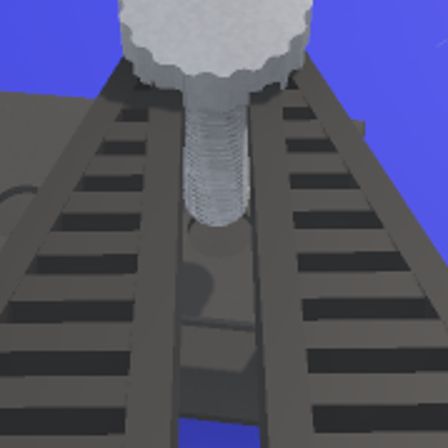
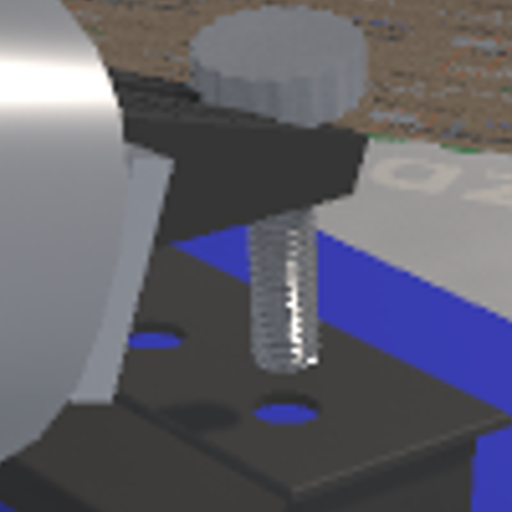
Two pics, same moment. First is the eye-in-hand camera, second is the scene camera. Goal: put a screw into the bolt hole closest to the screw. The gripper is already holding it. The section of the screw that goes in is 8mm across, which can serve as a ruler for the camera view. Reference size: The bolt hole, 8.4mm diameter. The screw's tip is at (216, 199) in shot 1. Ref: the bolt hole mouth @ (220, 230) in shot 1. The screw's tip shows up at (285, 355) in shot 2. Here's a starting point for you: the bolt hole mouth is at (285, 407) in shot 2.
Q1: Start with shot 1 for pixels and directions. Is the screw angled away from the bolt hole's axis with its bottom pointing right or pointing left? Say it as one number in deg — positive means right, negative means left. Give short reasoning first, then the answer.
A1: Bottom at (216, 199)
30 mm back along its center line: (215, 59)
If it were straight, that would be at (206, 33)
The difference has a component of 7.7 px right
At about 9.49 px/mm, that's 7.7 / 9.49 = 0.8 mm
Its rear end leans asin(0.8 / 30) = 2° that way, so its bottom points left
=> -2

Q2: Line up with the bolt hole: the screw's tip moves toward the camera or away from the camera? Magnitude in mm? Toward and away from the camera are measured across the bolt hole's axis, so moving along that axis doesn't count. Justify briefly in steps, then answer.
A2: Shot 1: bottom at (216, 199), bolt hole at (220, 230)
Shot 2: bottom at (285, 355), bolt hole at (285, 407)
Let g be the gap along the axis, d the offset away from shot 1's camera, and s the offset to the right in shot 1
s ≈ -0.2 mm
In shot 1 it looks 3.8 mm out along the axis: 0.57 g + 0.82 d = 3.8
In shot 2 it looks 6.1 mm out along the axis: 0.9 g + 0.35 d - 0.27 s = 6.1
Solving: g = 6.7 mm, d = 0.0 mm
=> 0.0 mm

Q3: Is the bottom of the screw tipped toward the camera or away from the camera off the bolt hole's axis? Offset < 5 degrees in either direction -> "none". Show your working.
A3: If it were straight, the screw would be seen about 36° from end-on
It's seen about 29° from end-on
Its rear end leans 36 - 29 = 7° toward the camera, so its bottom points away from the camera
=> Away

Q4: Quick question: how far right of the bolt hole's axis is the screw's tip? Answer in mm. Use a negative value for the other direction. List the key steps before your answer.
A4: Bottom at (216, 199), bolt hole at (220, 230)
Gap along the axis ≈ 6.7 mm
Pushed straight in, it lands at (218, 230)
Its miss has a component of 1.6 px left
Scale that way ≈ 7.96 px/mm
Offset = 1.6 / 7.96 = 0.2 mm
=> -0.2

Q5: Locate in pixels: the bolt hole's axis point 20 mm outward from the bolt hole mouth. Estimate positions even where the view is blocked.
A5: (214, 131)

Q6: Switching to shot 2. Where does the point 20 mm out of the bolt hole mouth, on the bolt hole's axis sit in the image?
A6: (290, 252)

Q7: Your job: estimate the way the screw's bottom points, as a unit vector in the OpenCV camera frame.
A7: [0.13, 0.83, 0.54]

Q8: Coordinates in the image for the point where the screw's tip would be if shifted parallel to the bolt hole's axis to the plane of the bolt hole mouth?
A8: (283, 407)

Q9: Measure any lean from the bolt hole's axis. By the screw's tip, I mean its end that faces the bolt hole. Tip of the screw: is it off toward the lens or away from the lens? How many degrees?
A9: Away from the lens, 6°

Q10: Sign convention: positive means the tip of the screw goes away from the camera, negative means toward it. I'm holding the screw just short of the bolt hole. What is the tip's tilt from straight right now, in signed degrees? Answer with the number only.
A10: 6
